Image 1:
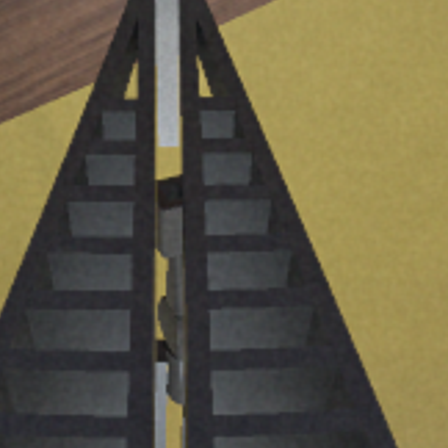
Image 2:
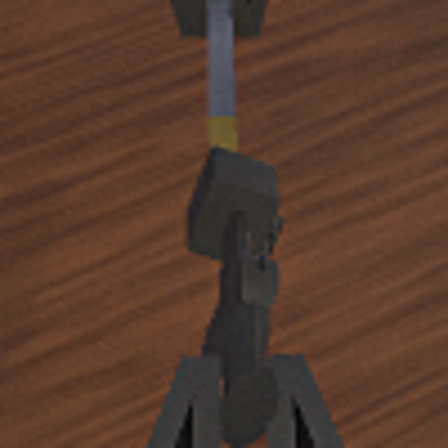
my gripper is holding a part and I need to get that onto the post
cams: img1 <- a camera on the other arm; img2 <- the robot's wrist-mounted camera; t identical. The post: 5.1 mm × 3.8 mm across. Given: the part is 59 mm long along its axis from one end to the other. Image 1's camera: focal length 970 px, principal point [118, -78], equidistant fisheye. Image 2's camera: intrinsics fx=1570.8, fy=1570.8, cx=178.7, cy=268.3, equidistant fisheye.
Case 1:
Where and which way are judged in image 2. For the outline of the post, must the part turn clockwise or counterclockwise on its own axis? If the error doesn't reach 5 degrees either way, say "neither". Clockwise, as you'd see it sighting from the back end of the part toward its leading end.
Counterclockwise
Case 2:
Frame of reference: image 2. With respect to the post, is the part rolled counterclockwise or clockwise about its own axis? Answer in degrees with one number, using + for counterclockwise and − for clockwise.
-22
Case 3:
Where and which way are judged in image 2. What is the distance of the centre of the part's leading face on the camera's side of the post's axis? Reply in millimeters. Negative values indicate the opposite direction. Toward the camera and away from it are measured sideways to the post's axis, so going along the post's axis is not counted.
-0.5
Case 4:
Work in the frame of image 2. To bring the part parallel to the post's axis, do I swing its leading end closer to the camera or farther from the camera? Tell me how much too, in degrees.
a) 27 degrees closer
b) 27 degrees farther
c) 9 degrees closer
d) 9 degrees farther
c
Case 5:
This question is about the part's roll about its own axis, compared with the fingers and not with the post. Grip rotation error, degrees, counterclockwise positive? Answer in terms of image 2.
-21°
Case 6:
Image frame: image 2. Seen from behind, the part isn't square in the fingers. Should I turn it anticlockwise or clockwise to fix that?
anticlockwise
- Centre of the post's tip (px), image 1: [168, 137]
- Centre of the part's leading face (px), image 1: [173, 191]
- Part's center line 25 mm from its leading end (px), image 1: [175, 285]
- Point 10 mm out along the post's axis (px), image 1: [168, 175]
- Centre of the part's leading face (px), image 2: [230, 189]
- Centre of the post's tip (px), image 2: [222, 133]
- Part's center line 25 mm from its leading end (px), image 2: [237, 266]
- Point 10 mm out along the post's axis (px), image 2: [223, 168]
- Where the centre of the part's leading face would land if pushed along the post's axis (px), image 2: [228, 136]
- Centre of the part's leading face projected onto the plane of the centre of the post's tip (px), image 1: [173, 135]
